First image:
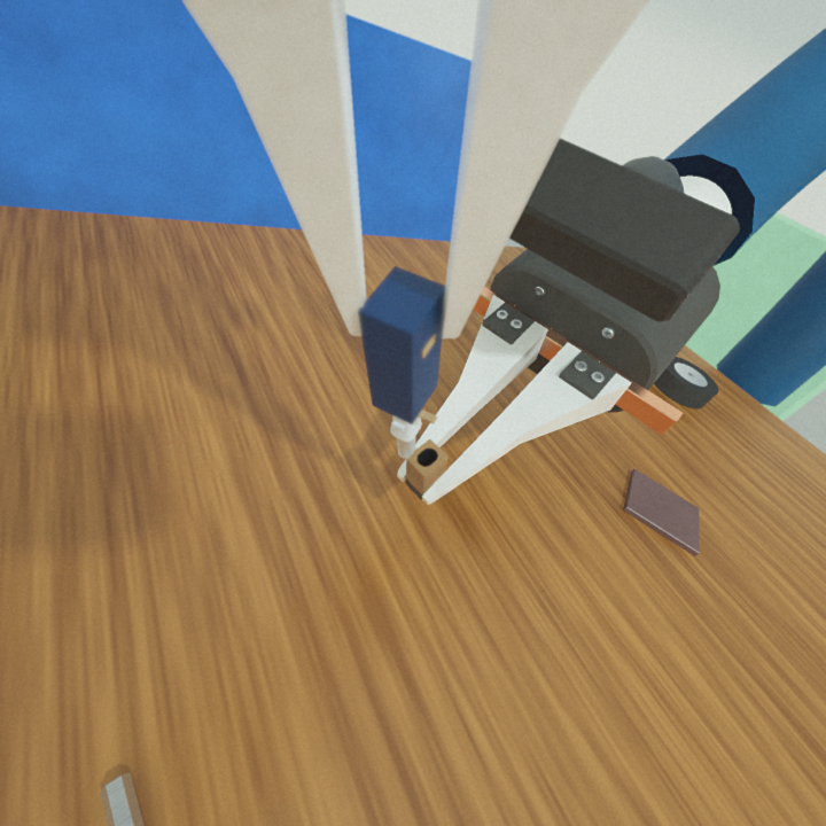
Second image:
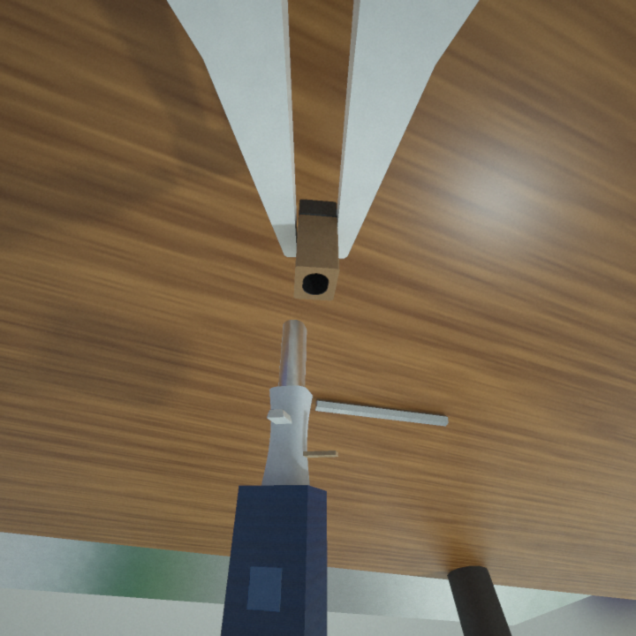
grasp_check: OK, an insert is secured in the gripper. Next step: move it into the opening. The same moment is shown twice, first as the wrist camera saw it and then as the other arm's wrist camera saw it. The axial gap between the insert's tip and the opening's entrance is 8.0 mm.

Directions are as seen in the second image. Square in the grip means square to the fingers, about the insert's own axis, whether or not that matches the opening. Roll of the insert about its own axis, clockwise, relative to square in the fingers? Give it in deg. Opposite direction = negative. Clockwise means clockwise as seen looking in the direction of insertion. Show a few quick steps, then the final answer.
Across its leading end, its midline runs from (284, 327) to (305, 325)
Square in the fingers, that would run from (287, 330) to (302, 323)
So it's rolled about 29° clockwise
Answer: 29

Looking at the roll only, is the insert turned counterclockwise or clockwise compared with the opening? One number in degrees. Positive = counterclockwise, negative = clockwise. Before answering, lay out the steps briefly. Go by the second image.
Across its leading end, its midline runs from (284, 327) to (305, 325)
Matched to the opening, that would run from (284, 326) to (305, 327)
So it's rolled about 19° counterclockwise
Answer: 19

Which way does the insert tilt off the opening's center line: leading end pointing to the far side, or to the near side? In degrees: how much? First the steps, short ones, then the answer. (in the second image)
If it were straight, the insert would be seen about 58° from end-on
It's seen about 60° from end-on
Its rear end leans 60 - 58 = 2° to the far side, so its leading end points to the near side
Answer: 2° to the near side

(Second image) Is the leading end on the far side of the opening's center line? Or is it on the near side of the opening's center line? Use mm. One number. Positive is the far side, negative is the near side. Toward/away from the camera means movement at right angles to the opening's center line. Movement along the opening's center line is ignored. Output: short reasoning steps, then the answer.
The second image: leading end at (295, 326), opening at (315, 284)
The first image: leading end at (406, 449), opening at (427, 457)
Let g be the gap along the axis, d the offset away from the second image's camera, and s the offset to the right in the second image
s ≈ -4.4 mm
In the second image it looks 10.0 mm out along the axis: 0.77 g + 0.63 d + 0.02 s = 10.0
In the first image it looks 1.5 mm out along the axis: 0.44 g - 0.71 d - 0.55 s = 1.5
Solving: g = 8.0 mm, d = 6.2 mm
Answer: 6.2
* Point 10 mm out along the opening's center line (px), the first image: (429, 444)
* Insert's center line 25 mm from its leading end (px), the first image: (405, 412)
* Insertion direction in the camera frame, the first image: [-0.03, 0.53, 0.85]
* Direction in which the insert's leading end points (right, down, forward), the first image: [0.00, 0.50, 0.86]
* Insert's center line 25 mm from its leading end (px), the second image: (289, 436)
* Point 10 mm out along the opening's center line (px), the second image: (314, 320)
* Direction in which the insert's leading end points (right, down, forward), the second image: [0.01, -0.85, 0.52]
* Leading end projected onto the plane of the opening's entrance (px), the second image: (296, 299)
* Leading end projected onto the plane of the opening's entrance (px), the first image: (406, 459)

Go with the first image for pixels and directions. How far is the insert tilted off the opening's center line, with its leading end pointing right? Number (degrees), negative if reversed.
2

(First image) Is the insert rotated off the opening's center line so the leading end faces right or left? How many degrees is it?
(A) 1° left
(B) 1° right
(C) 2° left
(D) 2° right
D

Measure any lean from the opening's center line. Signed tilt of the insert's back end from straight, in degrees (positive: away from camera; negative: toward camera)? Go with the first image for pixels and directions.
-2°

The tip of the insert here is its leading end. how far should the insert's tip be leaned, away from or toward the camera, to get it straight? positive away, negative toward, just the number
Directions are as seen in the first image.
-2°

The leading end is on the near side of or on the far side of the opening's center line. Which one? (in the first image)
Near side

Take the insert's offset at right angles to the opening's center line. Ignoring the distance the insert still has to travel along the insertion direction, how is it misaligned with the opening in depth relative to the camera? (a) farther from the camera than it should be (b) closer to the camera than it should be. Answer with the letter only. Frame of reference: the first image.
b
